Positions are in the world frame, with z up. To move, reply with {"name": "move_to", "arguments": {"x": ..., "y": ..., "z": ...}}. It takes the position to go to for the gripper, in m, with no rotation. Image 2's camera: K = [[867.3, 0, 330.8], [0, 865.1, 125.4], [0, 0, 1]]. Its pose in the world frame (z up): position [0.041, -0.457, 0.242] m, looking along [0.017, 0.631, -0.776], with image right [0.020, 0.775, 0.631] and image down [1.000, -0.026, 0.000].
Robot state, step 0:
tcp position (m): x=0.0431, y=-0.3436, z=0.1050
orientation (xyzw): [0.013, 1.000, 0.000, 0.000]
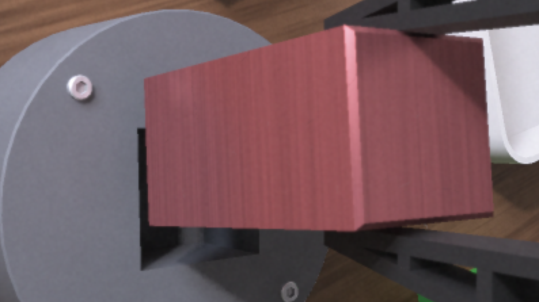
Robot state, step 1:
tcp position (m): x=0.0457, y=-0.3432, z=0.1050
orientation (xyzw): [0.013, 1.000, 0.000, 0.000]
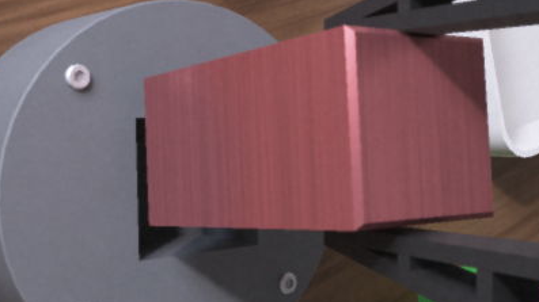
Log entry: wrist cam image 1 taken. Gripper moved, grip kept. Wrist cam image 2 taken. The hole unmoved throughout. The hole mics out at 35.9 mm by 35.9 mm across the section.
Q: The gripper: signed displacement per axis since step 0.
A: x=0.0026, y=0.0004, z=0.0000
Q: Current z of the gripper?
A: 0.1050
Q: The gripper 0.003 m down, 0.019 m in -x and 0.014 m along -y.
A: {"name": "move_to", "arguments": {"x": 0.0267, "y": -0.3572, "z": 0.1020}}
